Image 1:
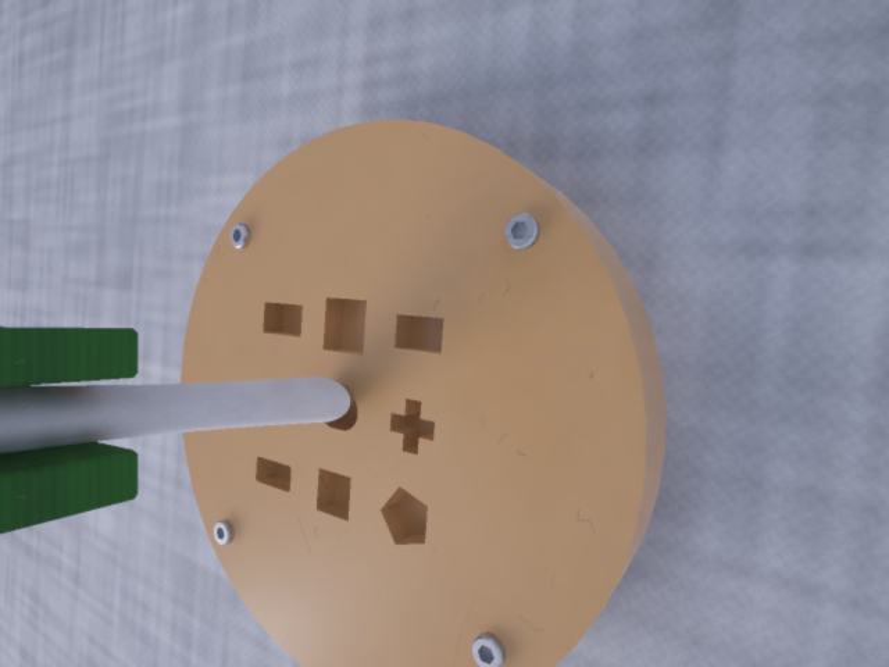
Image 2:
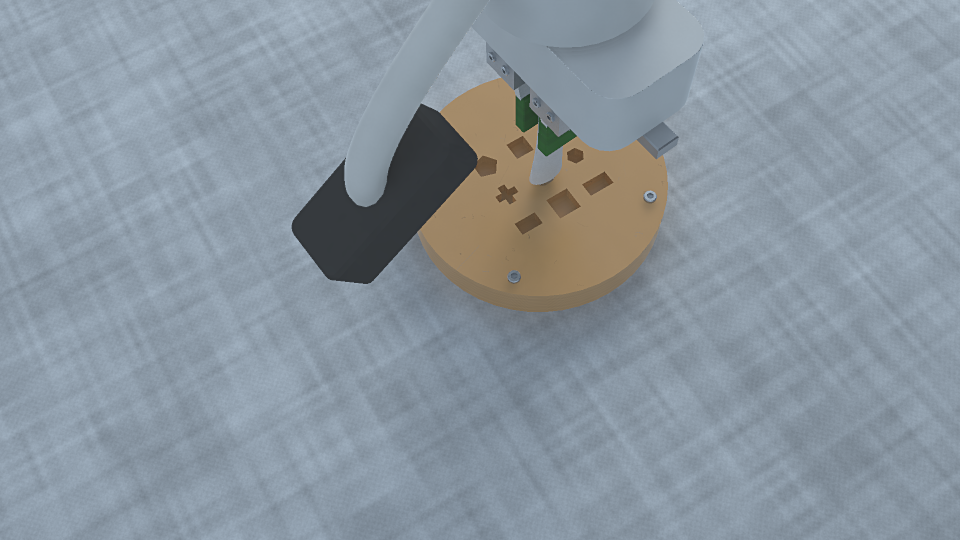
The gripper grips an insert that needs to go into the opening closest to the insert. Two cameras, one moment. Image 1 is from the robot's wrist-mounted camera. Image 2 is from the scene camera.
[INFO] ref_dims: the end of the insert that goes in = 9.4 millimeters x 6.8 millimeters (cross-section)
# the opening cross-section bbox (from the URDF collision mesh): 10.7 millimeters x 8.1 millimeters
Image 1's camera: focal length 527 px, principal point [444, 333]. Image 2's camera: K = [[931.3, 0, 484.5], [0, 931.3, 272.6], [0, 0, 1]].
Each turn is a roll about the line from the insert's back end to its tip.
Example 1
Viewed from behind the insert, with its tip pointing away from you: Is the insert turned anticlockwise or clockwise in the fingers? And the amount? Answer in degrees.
0°

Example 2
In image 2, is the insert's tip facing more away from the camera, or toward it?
away
